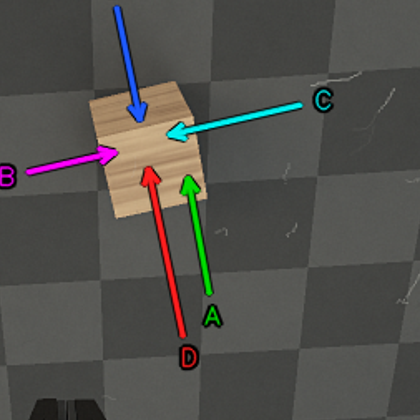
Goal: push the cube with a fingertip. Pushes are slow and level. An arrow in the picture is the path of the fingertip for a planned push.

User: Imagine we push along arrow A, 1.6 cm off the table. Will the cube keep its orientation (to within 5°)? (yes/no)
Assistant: no
